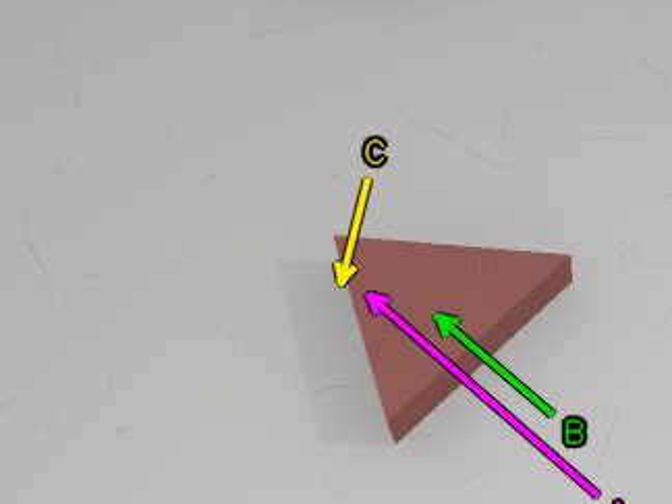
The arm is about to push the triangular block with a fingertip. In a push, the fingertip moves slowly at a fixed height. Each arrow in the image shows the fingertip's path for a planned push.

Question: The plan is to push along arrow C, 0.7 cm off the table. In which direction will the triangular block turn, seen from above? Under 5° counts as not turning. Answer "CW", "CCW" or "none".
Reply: CCW
